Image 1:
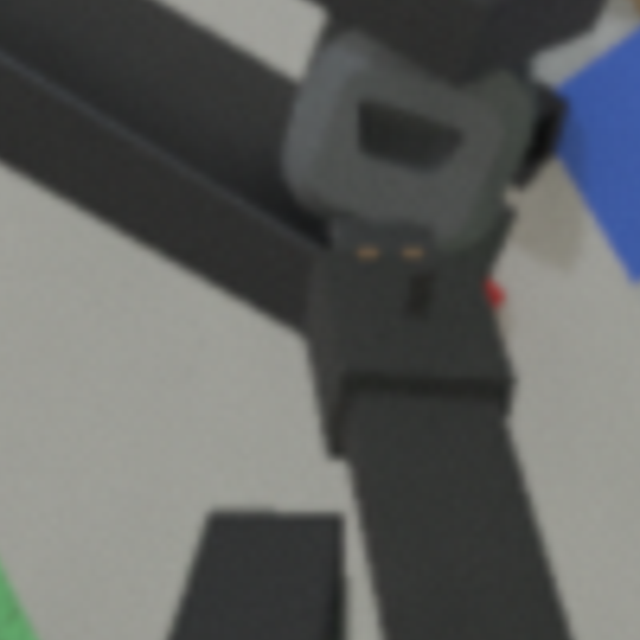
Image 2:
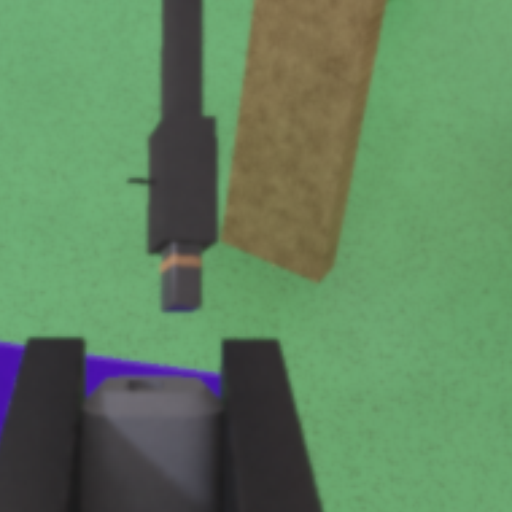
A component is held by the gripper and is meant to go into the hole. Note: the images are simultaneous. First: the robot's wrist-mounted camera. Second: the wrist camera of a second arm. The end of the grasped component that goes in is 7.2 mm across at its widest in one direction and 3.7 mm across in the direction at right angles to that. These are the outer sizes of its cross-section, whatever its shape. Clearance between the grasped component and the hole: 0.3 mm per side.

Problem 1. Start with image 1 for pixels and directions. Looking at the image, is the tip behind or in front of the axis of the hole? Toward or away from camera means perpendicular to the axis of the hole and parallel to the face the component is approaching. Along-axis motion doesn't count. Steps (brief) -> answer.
Image 1: tip at [377, 242], hole at [405, 140]
Image 2: tip at [181, 309], hole at [144, 384]
Let g be the gap along the axis, d the offset away from image 1's camera, and s the offset to the right in image 1
s ≈ -0.8 mm
In image 1 it looks 7.1 mm out along the axis: 0.4 g + 0.92 d + 0.01 s = 7.1
In image 2 it looks 8.3 mm out along the axis: 0.99 g + 0.03 d + 0.15 s = 8.3
Solving: g = 8.4 mm, d = 4.1 mm
Final answer: Behind
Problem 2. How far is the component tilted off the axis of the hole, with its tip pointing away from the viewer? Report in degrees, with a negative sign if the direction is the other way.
-2
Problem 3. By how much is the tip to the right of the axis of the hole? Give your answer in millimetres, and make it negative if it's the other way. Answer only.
-0.8
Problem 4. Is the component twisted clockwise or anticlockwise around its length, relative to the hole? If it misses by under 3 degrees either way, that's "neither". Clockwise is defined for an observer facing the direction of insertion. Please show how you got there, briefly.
Across its tip, its midline runs from [326, 238] to [428, 246]
Matched to the hole, that would run from [328, 230] to [426, 254]
So it's rolled about 11° anticlockwise
Final answer: Anticlockwise
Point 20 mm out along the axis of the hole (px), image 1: [386, 267]
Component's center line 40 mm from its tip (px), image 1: [469, 608]
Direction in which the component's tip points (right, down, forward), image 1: [-0.19, -0.38, 0.91]
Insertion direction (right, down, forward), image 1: [0.00, -0.32, 0.95]
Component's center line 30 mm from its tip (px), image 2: [181, 62]
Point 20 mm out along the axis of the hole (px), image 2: [146, 207]
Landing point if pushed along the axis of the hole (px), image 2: [181, 384]
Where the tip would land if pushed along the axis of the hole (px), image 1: [385, 190]
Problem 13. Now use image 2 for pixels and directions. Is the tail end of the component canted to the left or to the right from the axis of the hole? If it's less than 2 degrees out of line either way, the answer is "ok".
ok
